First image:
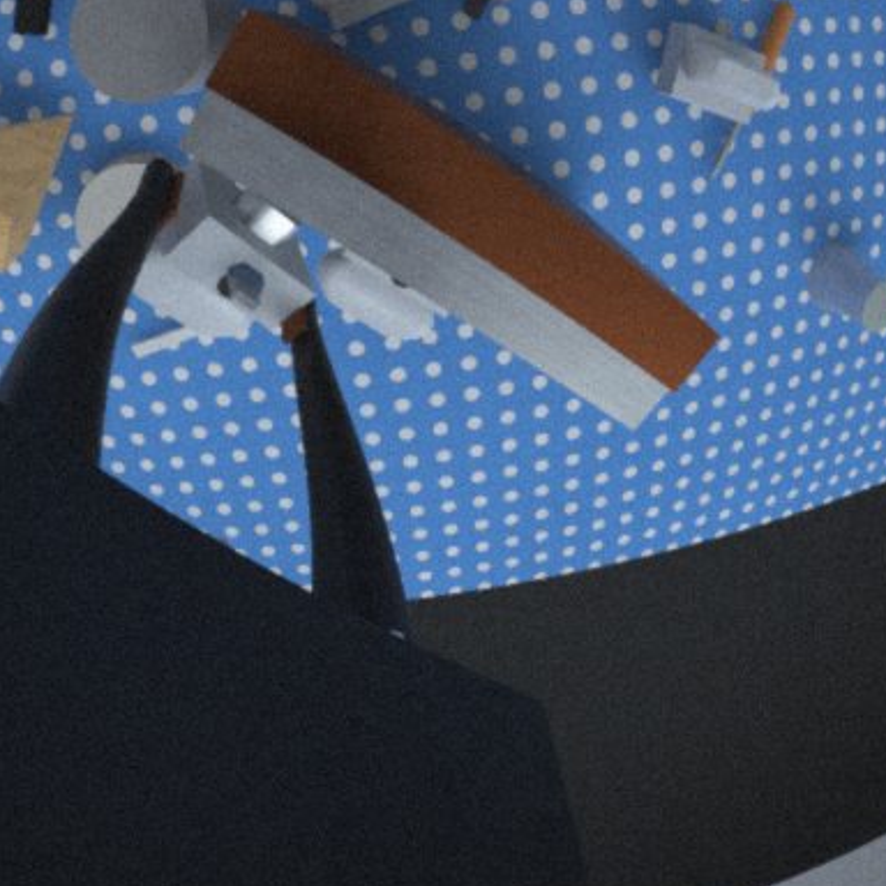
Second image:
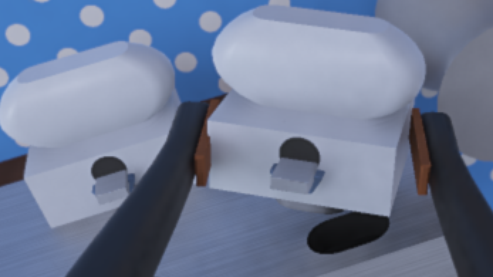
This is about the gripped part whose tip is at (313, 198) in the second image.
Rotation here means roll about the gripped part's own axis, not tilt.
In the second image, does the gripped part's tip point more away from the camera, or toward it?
Away
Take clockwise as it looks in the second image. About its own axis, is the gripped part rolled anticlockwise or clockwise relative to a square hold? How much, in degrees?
13 degrees clockwise
